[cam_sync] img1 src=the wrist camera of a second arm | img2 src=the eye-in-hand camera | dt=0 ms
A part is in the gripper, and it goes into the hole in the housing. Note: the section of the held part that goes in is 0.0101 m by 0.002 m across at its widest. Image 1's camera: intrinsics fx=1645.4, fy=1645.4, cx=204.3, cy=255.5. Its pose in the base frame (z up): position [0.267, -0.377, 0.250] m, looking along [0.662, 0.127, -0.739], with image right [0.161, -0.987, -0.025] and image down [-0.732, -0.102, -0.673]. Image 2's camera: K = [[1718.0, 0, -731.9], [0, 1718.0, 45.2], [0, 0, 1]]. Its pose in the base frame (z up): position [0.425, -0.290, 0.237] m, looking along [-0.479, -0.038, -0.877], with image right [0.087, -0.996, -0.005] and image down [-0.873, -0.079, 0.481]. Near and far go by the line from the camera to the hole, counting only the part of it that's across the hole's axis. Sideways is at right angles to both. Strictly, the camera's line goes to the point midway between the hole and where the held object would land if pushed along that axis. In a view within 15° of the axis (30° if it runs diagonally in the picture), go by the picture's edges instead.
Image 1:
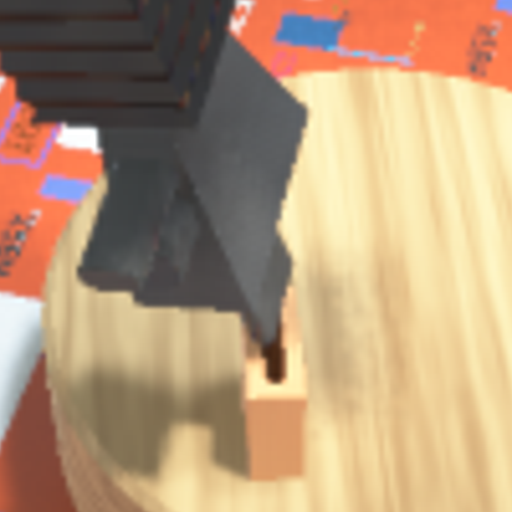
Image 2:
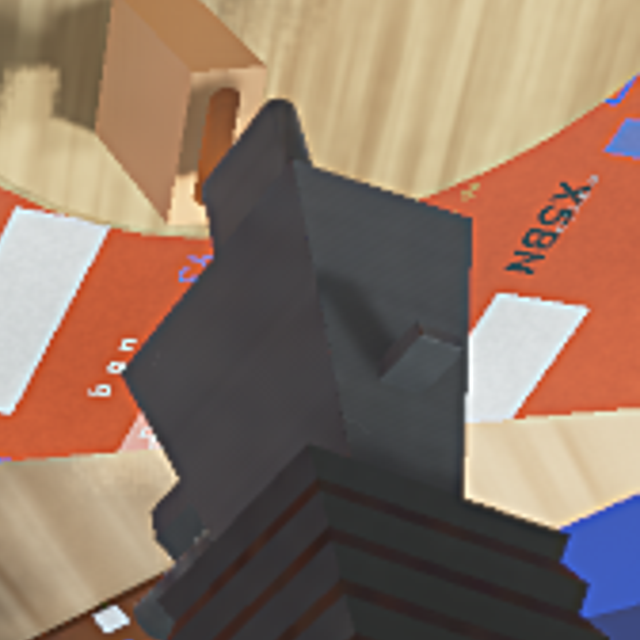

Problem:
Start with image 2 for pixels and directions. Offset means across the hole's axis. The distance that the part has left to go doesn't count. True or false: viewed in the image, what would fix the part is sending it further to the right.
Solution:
False
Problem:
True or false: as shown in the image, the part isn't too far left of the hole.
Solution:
True
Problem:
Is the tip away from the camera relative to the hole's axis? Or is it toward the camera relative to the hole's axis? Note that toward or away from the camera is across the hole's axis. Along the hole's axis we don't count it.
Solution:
Toward
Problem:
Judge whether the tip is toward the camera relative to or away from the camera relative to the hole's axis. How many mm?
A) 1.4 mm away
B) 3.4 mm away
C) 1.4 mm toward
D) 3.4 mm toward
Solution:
C
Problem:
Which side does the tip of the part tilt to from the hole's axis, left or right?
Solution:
Right
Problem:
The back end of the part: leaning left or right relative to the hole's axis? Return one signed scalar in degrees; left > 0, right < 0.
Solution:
17
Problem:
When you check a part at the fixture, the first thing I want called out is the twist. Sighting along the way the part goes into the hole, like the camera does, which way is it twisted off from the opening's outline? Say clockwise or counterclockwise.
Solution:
clockwise
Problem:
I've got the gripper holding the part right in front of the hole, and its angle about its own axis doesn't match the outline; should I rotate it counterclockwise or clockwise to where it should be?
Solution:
Rotate it 19° counterclockwise.
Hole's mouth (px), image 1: x=272, y=340
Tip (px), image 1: x=274, y=301
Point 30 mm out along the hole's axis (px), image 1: x=274, y=103
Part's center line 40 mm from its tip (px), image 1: x=126, y=19
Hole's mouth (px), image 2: x=216, y=147
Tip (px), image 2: x=246, y=148
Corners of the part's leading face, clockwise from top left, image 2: x=270, y=95, x=297, y=104, x=224, y=198, x=198, y=189
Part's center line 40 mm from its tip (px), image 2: x=363, y=618
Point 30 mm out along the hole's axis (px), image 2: x=464, y=423
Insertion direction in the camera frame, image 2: [0.00, -0.48, 0.88]
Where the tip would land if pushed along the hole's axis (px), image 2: x=224, y=124
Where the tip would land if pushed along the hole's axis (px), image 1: x=274, y=324
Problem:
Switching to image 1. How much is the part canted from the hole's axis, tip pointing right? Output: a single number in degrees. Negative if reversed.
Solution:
16
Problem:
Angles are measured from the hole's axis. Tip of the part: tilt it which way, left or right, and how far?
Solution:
16° to the left
